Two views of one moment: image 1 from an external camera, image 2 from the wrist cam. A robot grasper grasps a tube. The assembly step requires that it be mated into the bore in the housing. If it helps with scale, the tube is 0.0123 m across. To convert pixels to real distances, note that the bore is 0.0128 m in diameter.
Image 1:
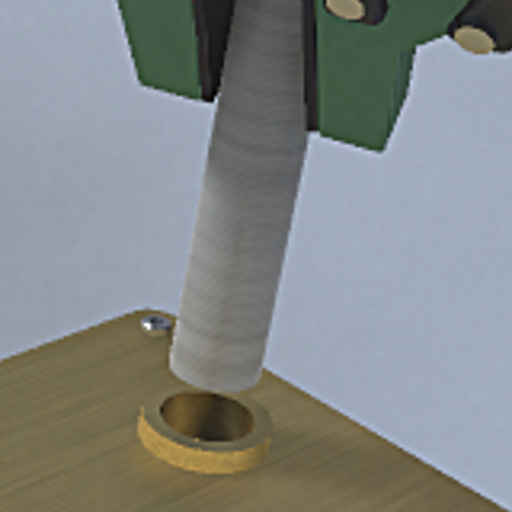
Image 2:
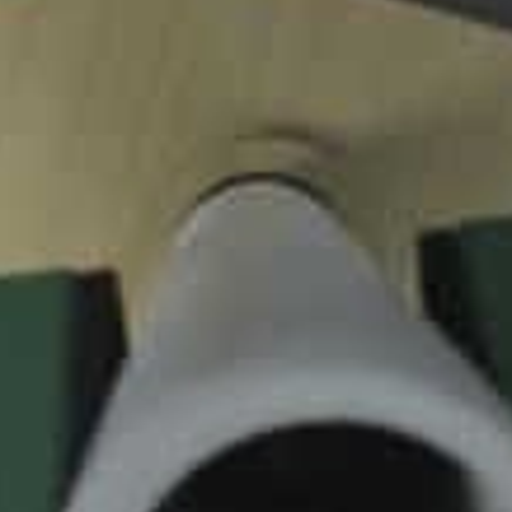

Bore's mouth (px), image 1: [207, 416]
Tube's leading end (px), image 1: [214, 367]
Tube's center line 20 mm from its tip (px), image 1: [240, 234]
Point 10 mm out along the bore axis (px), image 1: [219, 351]
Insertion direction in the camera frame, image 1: [-0.19, 0.89, 0.41]
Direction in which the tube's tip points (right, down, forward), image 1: [-0.20, 0.89, 0.41]
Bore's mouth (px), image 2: [262, 260]
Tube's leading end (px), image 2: [260, 272]
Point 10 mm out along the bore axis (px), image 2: [264, 275]
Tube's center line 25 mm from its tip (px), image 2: [270, 323]
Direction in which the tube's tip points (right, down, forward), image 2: [-0.05, 0.10, 0.99]
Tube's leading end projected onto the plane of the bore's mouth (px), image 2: [259, 261]
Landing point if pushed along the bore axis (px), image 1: [205, 416]
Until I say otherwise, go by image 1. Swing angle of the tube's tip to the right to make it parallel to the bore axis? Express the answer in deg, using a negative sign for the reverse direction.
0
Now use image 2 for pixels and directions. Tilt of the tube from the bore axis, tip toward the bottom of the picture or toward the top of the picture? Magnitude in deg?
0°
